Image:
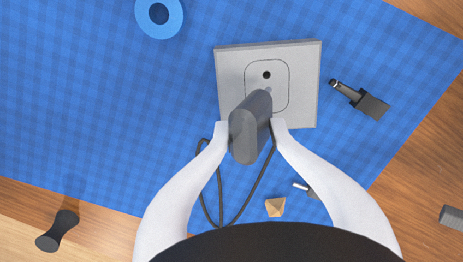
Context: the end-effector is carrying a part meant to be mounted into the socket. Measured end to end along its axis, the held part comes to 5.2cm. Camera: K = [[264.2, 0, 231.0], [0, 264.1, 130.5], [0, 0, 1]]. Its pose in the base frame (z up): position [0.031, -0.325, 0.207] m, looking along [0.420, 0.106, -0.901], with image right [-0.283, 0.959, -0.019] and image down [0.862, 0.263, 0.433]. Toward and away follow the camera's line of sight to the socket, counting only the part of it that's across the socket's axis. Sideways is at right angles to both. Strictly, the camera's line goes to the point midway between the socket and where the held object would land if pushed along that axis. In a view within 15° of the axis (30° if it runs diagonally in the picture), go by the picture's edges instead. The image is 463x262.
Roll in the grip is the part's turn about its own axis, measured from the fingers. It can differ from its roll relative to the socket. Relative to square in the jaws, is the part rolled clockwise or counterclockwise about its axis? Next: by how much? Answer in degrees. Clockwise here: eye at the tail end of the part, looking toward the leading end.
0°

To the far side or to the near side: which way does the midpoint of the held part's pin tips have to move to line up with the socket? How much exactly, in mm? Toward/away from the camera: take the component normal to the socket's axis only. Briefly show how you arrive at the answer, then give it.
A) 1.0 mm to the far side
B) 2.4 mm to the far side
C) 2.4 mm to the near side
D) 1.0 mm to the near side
Leading end at [268, 103], socket at [266, 87]
Gap along the axis ≈ 25.8 mm
Pushed straight in, it lands at [265, 91]
Its miss has a component of 3.1 px to the far side
Scale that way ≈ 1.31 px/mm
Offset = 3.1 / 1.31 = 2.4 mm
Final answer: C

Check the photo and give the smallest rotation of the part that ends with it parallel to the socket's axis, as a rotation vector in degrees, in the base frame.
[-20, -8, 0]

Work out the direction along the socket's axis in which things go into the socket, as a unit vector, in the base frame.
[0.00, 0.00, -1.00]

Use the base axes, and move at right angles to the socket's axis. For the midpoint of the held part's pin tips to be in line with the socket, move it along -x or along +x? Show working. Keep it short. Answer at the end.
Move right ≈ 2.2 mm, along [-0.61, 0.80, 0.00]
Move to the far side ≈ -2.4 mm, along [0.80, 0.61, 0.00]
x: 2.2 × -0.61 + -2.4 × 0.8 = -3.3 mm
Final answer: -x
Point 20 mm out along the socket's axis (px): [270, 96]
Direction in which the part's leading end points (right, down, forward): [0.38, -0.44, 0.82]
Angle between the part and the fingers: 21°
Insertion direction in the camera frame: [0.02, -0.43, 0.90]
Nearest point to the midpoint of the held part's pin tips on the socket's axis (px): [271, 99]
